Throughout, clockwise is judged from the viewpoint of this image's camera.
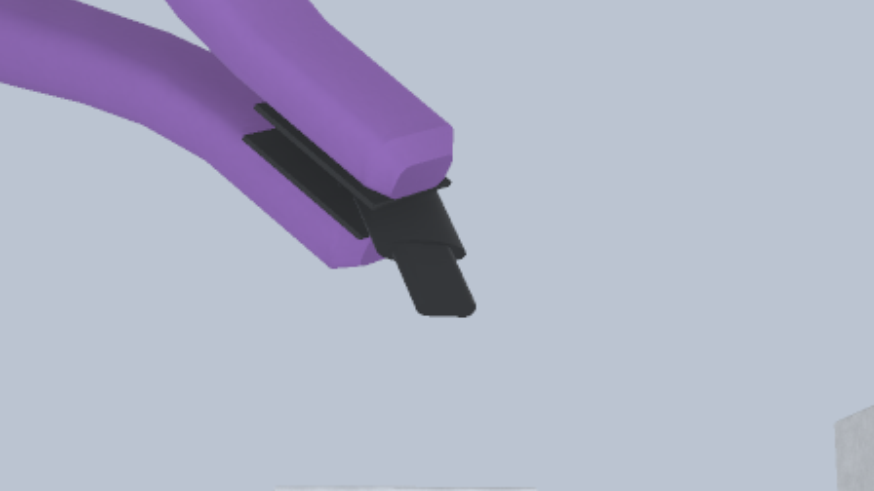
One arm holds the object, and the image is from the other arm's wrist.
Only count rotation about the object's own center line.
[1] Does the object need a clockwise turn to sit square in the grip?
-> yes
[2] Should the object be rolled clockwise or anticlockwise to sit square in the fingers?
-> clockwise
